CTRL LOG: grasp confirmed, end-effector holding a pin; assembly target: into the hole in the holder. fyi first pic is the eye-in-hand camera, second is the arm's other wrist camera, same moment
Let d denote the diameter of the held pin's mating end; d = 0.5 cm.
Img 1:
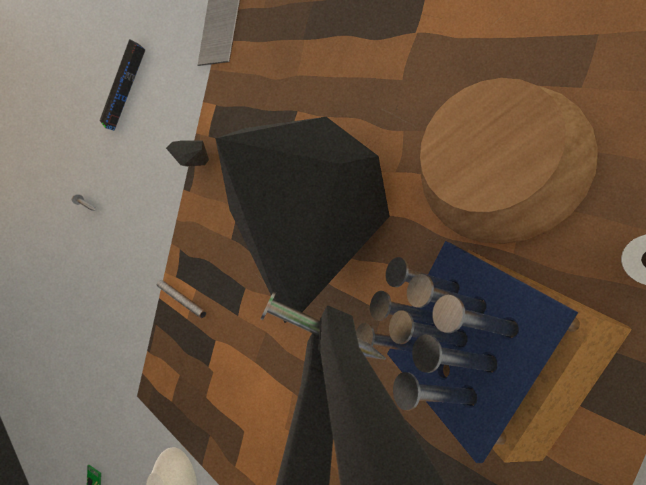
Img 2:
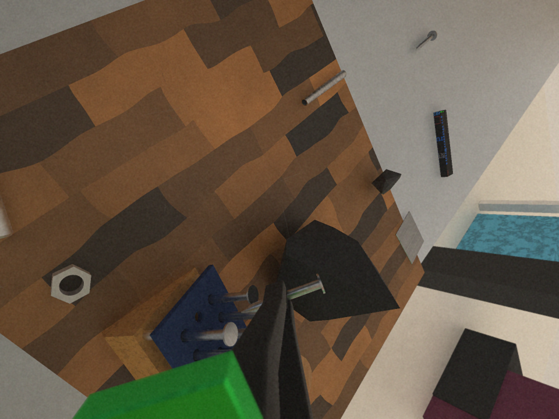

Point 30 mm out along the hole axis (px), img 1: [382, 361]
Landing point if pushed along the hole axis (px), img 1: [440, 366]
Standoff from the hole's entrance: 28 mm
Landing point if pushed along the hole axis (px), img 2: [201, 315]
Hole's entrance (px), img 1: [442, 369]
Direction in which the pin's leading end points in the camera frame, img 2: [-0.94, 0.35, 0.01]
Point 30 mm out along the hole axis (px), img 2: [243, 313]
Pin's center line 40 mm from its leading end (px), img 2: [311, 286]
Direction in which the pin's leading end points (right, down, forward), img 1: [0.90, 0.43, 0.05]
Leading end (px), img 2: [241, 312]
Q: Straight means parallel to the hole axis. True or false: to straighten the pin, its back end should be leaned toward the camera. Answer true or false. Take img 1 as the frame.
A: true
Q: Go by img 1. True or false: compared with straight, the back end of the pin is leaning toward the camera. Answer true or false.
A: false
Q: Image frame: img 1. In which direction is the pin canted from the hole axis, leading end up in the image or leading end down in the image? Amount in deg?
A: Down, 16 degrees
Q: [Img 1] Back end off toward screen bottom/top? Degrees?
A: Toward screen top, 16°
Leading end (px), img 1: [385, 358]
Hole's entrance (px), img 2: [199, 316]
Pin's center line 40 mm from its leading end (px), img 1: [282, 311]
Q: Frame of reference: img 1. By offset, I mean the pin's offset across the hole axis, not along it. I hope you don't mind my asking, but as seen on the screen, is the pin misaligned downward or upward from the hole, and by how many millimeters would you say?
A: Upward, 1 mm
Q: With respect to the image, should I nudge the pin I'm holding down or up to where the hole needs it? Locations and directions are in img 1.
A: down
